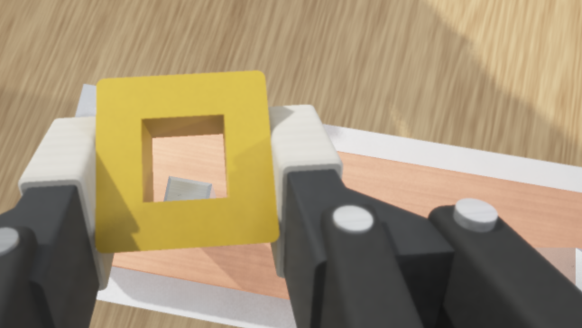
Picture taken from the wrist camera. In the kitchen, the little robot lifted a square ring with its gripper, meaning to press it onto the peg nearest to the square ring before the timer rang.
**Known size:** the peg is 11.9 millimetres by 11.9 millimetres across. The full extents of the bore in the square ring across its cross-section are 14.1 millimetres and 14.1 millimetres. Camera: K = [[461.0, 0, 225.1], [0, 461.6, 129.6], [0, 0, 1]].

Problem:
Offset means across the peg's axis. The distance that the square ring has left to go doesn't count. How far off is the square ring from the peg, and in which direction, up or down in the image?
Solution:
3 mm up
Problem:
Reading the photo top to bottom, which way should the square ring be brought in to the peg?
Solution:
Toward the bottom
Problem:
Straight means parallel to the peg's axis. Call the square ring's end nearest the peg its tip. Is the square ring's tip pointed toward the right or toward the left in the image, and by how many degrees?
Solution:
Toward the left, 2°
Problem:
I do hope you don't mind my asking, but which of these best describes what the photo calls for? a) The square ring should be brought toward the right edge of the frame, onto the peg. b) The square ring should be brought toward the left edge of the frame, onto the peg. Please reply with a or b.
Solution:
b
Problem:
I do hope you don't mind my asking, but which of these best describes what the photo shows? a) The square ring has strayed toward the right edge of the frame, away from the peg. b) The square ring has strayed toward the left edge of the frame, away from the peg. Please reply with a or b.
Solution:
a
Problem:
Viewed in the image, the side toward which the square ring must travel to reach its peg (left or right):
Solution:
Left
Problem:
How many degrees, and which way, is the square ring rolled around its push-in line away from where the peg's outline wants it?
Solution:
14° counterclockwise.
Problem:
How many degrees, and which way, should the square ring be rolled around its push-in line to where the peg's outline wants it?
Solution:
14° clockwise.
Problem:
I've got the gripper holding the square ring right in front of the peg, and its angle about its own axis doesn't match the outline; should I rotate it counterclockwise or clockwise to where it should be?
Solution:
Rotate it 14° clockwise.
